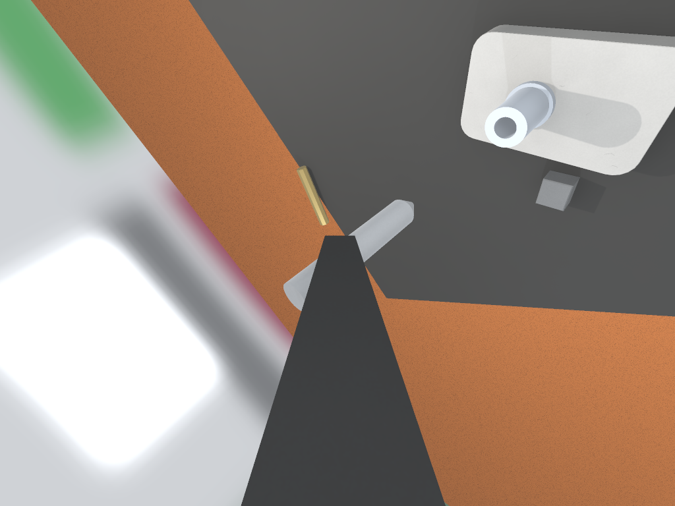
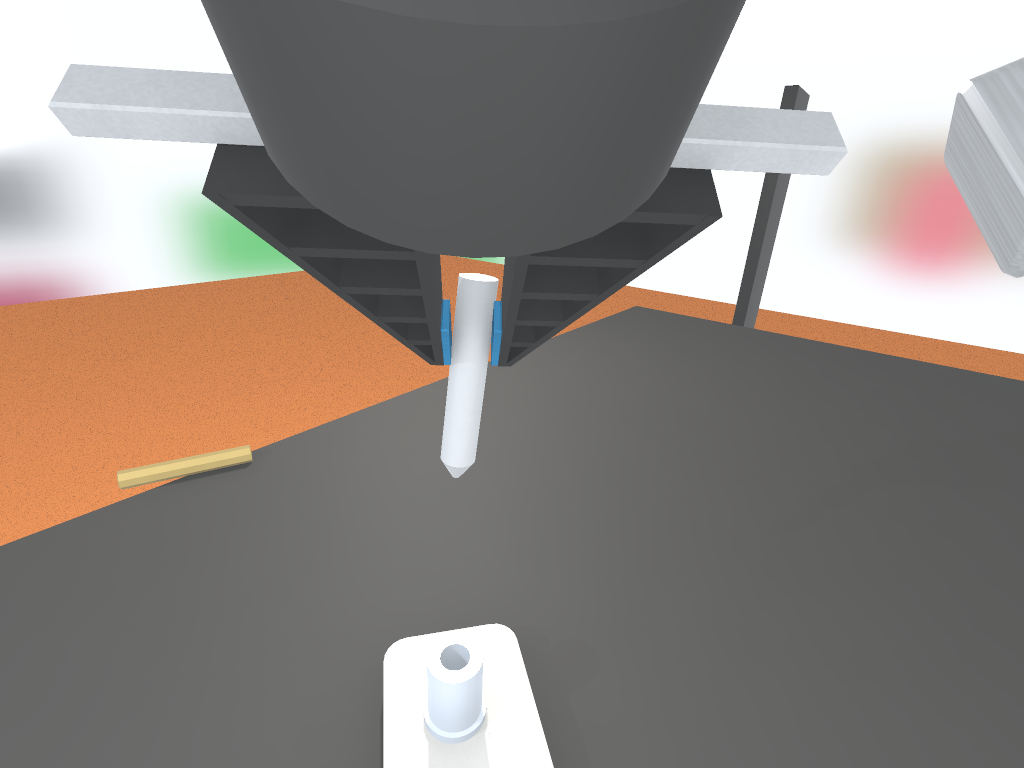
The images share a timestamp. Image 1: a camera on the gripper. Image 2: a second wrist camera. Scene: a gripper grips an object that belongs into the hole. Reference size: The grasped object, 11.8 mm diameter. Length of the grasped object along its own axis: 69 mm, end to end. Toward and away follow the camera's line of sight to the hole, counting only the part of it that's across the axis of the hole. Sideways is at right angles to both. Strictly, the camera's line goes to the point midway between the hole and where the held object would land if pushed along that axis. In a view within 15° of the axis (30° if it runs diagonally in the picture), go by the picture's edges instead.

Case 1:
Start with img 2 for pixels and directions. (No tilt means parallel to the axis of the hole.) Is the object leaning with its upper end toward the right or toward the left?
Its upper end is leaning toward the right.
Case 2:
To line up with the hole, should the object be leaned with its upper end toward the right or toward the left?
Its upper end should be leaned toward the left.
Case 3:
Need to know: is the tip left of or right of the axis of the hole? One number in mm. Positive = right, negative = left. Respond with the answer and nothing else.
0.1
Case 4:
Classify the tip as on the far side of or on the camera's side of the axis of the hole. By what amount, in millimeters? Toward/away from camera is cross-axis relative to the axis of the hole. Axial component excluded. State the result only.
3.6 mm to the far side
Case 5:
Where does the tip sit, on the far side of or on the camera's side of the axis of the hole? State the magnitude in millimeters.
3.6 mm to the far side
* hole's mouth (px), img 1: (505, 128)
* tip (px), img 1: (411, 204)
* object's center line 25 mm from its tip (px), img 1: (376, 232)
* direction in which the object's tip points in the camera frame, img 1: [0.68, -0.53, 0.51]
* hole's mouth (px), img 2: (455, 656)
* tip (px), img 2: (455, 475)
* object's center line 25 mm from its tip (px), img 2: (463, 411)
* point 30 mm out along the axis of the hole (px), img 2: (455, 601)
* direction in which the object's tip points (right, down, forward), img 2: [-0.14, 0.92, 0.37]
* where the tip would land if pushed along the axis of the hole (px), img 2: (455, 649)
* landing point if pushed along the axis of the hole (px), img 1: (499, 125)
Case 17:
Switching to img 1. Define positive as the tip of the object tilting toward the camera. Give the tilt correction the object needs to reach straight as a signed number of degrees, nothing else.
4.9
